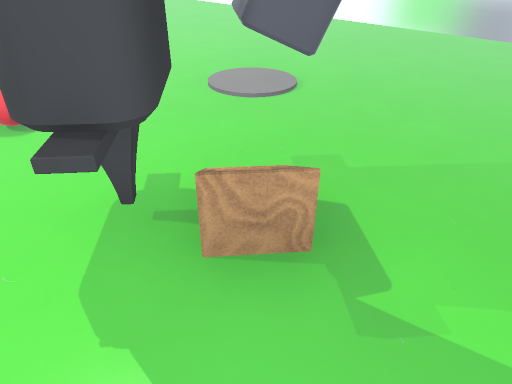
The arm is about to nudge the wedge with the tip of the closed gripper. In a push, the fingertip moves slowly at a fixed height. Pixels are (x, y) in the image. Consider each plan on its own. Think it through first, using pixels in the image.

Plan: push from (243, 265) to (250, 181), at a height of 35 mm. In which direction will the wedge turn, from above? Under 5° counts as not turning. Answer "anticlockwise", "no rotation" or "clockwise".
Center of mass: (252, 194)
The line of the push goes through the center of mass.
That leaves almost no lever to turn it.
Answer: no rotation

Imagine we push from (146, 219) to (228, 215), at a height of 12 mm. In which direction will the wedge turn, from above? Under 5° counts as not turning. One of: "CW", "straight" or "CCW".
Center of mass: (252, 194)
Looking along the push, its line passes 13 mm right of the center of mass.
Pushing on the right turns it counterclockwise.
Answer: CCW
